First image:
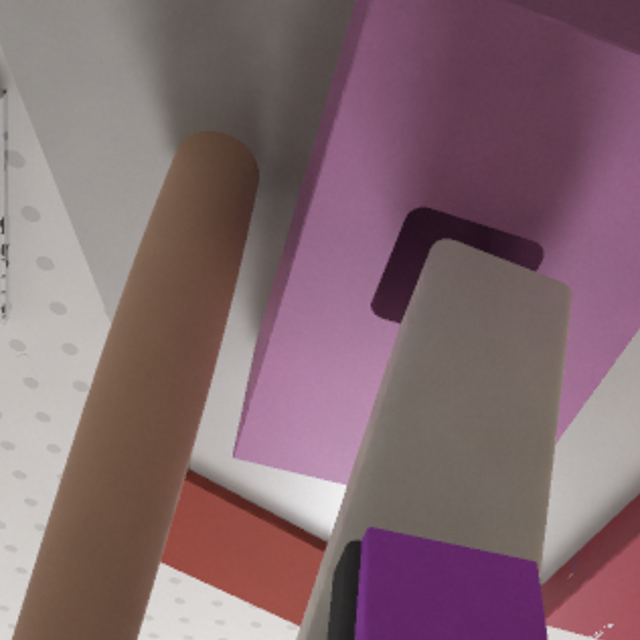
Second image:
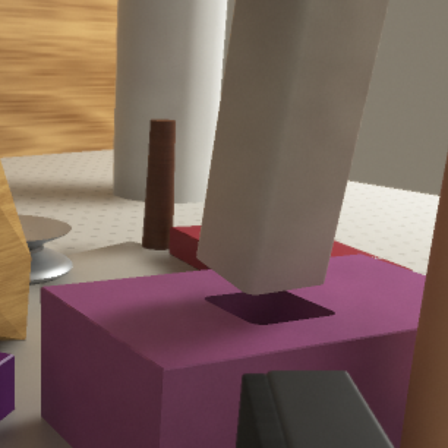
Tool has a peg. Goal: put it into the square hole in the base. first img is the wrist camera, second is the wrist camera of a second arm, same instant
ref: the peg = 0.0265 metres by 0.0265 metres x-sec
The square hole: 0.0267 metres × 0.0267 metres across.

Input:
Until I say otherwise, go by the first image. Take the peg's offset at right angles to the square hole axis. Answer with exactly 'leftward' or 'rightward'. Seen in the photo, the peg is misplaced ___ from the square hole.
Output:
rightward
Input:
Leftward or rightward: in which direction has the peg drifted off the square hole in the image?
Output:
Rightward
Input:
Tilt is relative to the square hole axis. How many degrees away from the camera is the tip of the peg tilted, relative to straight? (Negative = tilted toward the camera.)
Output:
4.6°
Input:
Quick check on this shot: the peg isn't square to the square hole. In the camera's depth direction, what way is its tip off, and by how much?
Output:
Away from the camera, 4.6°
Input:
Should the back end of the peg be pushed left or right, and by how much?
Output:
Right, 9.0°
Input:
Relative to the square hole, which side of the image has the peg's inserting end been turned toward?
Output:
Right
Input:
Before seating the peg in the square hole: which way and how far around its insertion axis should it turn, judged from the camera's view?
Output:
clockwise 1.9°
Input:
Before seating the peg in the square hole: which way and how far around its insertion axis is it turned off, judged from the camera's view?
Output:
counterclockwise 1.9°
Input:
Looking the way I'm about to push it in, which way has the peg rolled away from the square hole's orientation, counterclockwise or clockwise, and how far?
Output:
Counterclockwise, 1.9°.
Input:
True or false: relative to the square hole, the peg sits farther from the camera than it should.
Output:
True
